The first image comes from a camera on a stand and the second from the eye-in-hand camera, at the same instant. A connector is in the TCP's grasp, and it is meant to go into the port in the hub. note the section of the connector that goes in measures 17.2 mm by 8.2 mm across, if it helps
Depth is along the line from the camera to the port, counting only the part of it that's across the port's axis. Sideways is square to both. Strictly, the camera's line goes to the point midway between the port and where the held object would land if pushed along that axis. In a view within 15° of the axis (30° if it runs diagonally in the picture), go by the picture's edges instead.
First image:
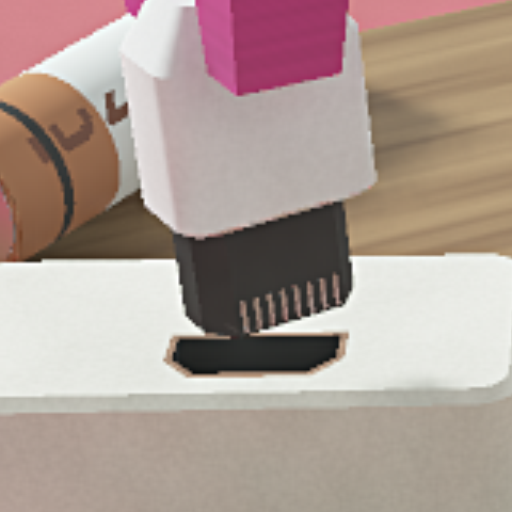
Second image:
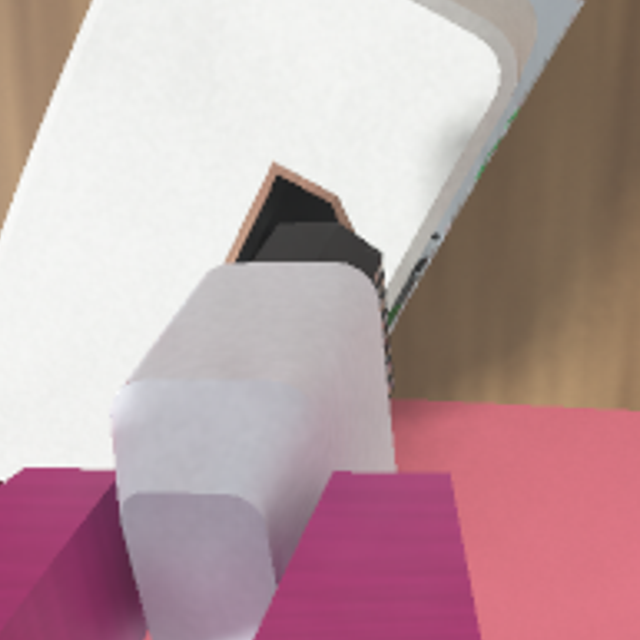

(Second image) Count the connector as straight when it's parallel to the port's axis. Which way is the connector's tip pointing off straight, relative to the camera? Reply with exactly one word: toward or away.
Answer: toward
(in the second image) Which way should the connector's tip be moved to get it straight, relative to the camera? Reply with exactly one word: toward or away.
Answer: away
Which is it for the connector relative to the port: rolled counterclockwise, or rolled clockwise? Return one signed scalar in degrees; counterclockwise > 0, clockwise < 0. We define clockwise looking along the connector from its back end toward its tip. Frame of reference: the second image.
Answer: +31
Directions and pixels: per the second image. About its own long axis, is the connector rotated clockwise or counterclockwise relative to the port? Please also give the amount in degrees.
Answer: 31° counterclockwise
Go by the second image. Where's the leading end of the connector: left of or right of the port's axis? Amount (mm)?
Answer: 6 mm right
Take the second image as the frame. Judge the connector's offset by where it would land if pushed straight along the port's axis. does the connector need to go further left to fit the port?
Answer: yes
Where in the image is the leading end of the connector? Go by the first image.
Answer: (277, 308)
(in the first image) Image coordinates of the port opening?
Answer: (255, 354)
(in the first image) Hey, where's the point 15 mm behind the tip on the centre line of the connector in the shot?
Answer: (259, 178)
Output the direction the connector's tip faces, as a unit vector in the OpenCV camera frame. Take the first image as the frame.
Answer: [0.03, 0.89, 0.45]
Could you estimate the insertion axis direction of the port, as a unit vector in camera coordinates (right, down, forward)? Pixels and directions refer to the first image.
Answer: [-0.01, 0.90, 0.43]
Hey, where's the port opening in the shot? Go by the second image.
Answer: (279, 280)
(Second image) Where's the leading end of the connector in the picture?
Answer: (339, 319)
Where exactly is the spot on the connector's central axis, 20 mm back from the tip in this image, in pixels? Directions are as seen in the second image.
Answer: (276, 448)
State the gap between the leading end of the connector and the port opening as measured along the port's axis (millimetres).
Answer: 9
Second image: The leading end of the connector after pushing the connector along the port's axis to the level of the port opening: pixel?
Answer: (360, 280)
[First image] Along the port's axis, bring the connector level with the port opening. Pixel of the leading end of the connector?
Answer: (283, 381)
